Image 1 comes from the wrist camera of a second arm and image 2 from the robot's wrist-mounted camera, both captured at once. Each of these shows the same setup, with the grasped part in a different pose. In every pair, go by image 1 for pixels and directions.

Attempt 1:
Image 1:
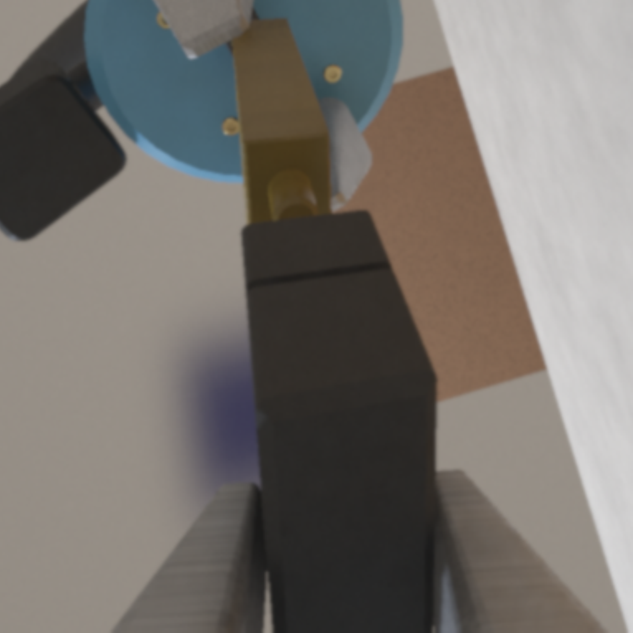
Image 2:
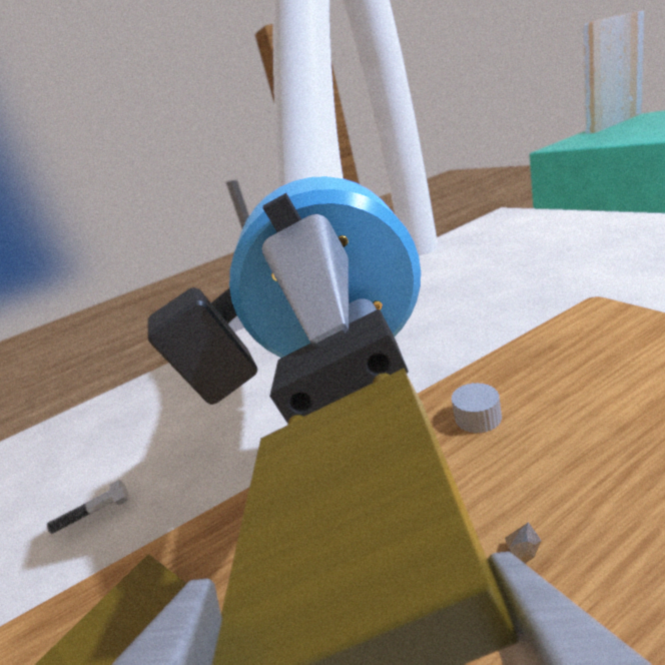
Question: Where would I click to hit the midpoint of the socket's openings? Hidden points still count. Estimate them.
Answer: x=314, y=371
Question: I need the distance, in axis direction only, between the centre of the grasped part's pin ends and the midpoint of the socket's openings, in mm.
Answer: 10.5 mm

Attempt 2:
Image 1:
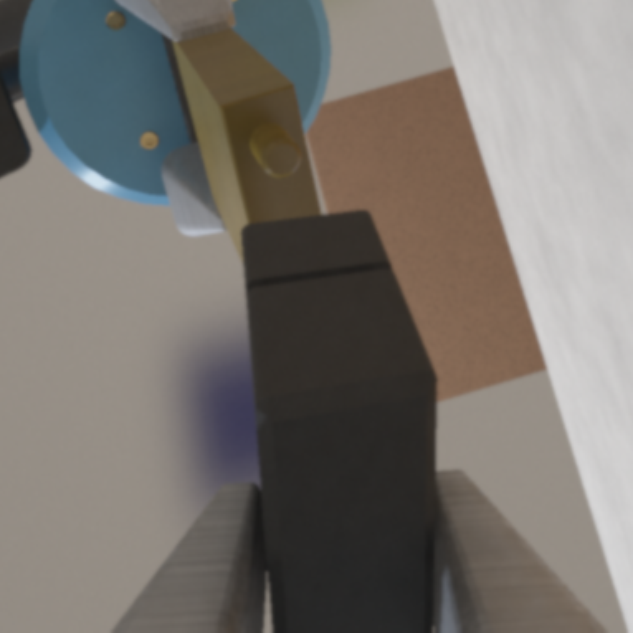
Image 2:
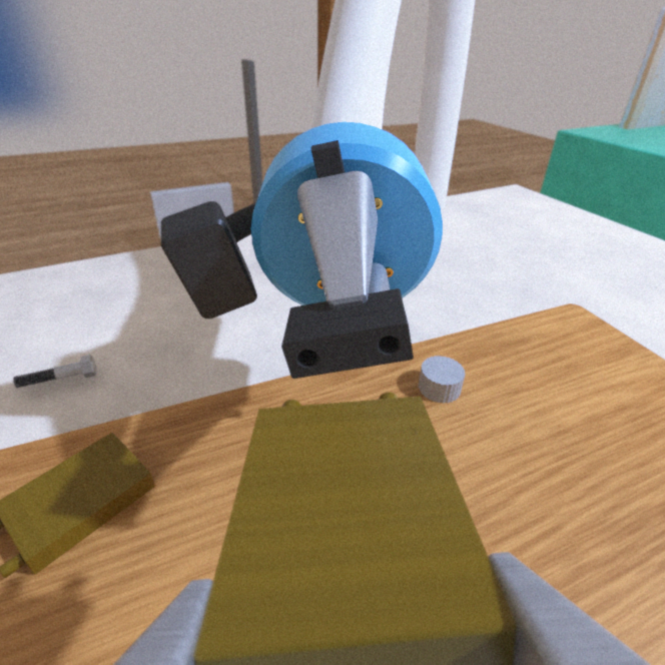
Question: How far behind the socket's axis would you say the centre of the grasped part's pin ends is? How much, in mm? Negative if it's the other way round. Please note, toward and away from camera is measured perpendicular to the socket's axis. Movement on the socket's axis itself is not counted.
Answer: -2.2
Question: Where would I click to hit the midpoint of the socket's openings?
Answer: x=314, y=371
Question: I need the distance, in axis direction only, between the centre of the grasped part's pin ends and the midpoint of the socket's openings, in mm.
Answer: 21.1 mm

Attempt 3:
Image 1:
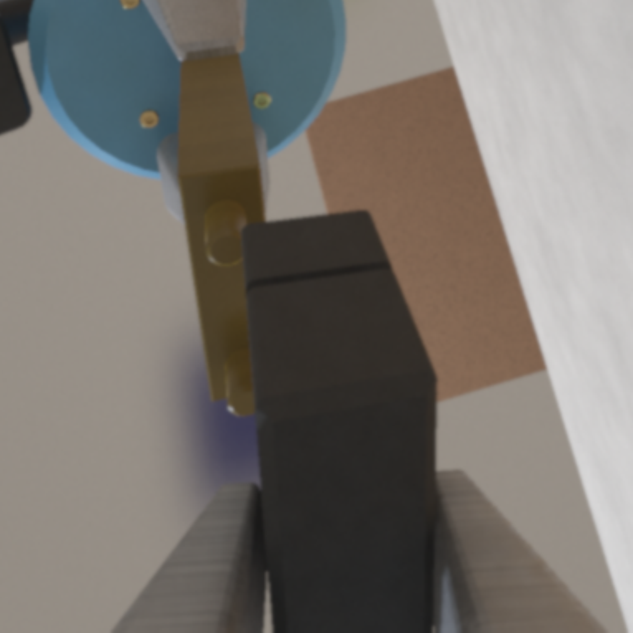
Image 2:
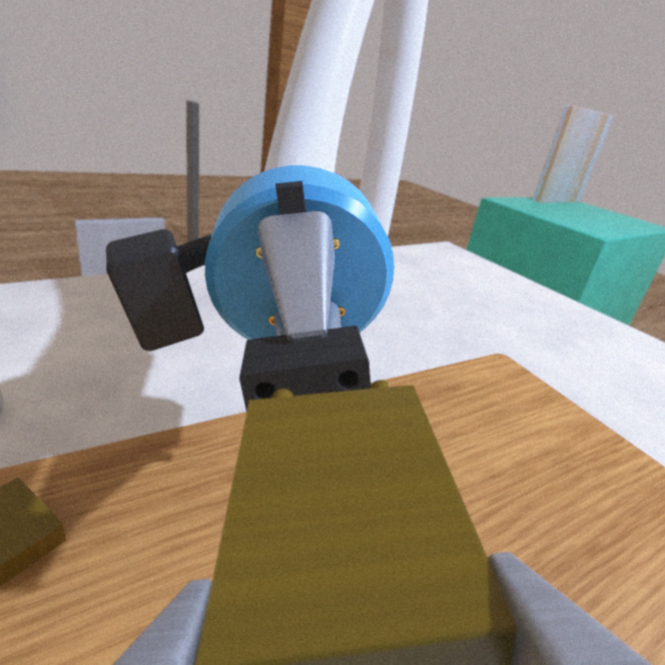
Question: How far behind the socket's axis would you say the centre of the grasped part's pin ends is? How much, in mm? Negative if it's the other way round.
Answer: +6.3
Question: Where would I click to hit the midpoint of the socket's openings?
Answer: x=314, y=371
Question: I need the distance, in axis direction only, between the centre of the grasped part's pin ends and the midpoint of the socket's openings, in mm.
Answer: 16.7 mm

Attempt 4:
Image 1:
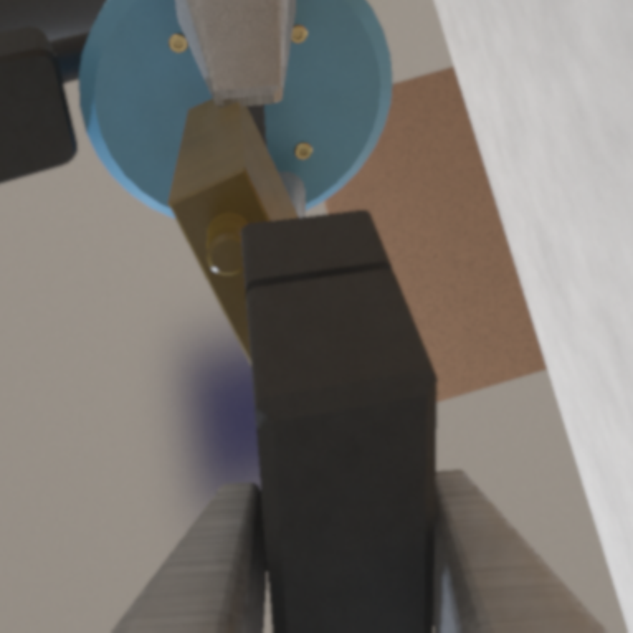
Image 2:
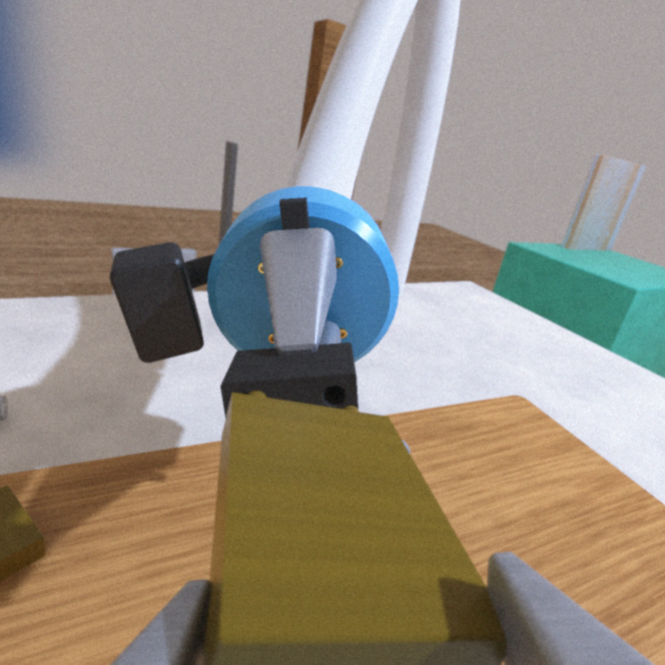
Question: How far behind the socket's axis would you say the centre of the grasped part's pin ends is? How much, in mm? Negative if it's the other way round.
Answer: +4.3
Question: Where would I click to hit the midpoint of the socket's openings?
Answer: x=314, y=371
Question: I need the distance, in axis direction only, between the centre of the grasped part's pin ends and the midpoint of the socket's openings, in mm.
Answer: 11.2 mm
